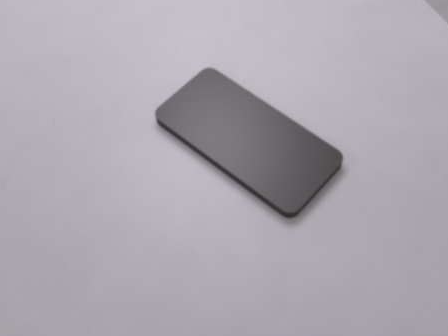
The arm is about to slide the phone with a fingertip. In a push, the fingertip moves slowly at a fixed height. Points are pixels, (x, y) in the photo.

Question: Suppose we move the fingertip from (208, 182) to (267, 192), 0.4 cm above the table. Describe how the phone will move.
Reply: It slides, and turns counterclockwise by about 10° (seen from above).
